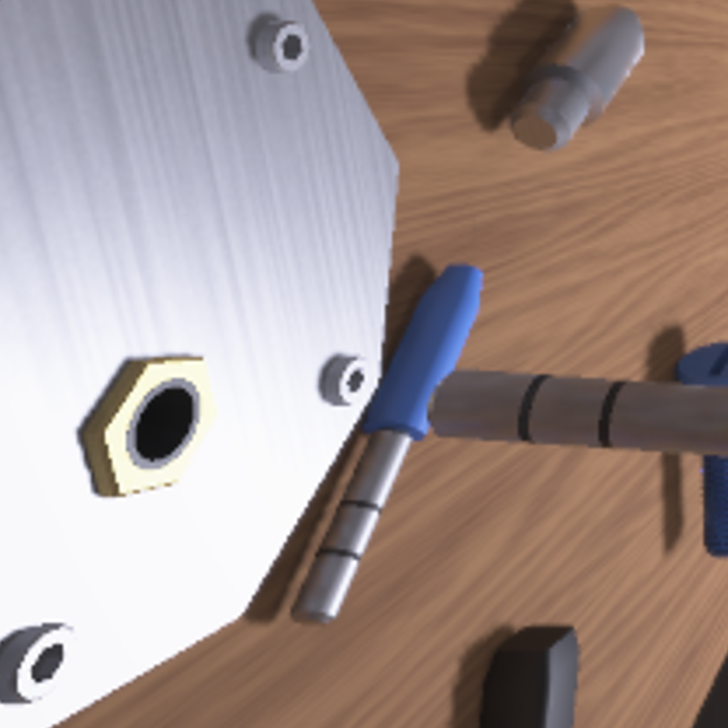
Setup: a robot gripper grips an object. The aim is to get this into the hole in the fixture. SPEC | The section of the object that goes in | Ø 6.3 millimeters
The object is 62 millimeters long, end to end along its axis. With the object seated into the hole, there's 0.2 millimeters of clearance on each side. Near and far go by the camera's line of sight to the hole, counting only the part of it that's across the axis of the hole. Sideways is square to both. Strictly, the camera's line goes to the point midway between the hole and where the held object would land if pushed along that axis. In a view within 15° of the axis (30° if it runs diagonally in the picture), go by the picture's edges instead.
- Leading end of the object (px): (440, 401)
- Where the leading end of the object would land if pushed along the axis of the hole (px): (151, 398)

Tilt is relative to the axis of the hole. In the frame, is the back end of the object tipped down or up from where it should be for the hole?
down
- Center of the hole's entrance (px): (164, 423)
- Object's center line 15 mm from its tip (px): (597, 412)

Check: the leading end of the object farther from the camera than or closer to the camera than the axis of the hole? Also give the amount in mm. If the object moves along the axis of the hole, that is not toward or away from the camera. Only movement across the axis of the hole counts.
2.5 mm closer
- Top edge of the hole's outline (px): (176, 386)

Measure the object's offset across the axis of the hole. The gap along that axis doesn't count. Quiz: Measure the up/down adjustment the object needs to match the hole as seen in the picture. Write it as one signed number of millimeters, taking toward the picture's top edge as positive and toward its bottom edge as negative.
-2.3 mm
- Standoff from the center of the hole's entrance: 27.0 mm
